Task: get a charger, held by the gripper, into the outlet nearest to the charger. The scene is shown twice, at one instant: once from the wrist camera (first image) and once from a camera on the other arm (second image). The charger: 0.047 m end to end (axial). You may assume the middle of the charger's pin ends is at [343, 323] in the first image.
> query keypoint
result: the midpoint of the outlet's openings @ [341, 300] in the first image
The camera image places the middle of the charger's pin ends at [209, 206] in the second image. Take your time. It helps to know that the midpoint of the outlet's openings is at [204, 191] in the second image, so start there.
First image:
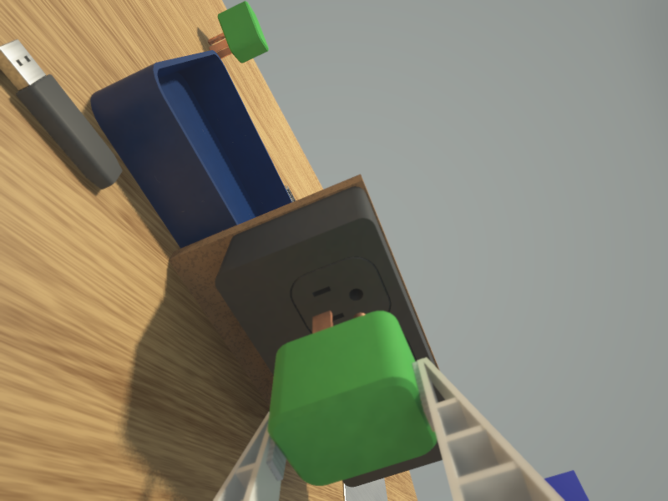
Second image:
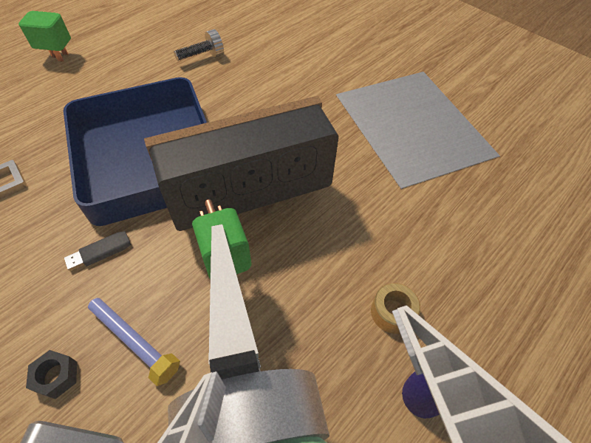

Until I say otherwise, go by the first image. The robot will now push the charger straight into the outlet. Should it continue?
Yes. It's lined up and straight, so push it straight in.
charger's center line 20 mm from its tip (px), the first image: [347, 363]
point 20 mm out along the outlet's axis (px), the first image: [344, 333]
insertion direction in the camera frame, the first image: [-0.05, -0.47, 0.88]
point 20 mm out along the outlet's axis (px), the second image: [211, 212]
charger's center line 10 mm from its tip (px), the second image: [213, 217]
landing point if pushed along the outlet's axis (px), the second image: [204, 191]
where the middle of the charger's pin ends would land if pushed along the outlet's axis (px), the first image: [341, 300]

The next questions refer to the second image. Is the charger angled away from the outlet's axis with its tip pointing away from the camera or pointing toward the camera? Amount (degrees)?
0 degrees
